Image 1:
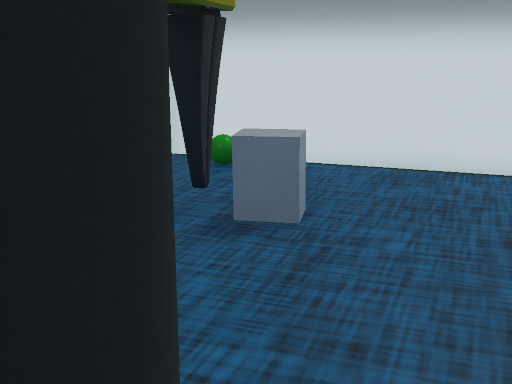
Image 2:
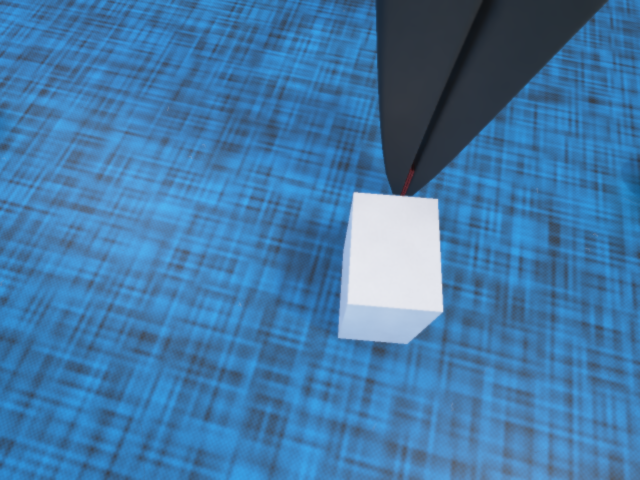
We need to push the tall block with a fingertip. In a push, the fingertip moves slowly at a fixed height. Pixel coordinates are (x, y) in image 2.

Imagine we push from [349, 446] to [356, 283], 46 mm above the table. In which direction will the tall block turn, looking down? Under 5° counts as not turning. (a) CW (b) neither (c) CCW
a

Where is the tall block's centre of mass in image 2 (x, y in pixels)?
[382, 275]
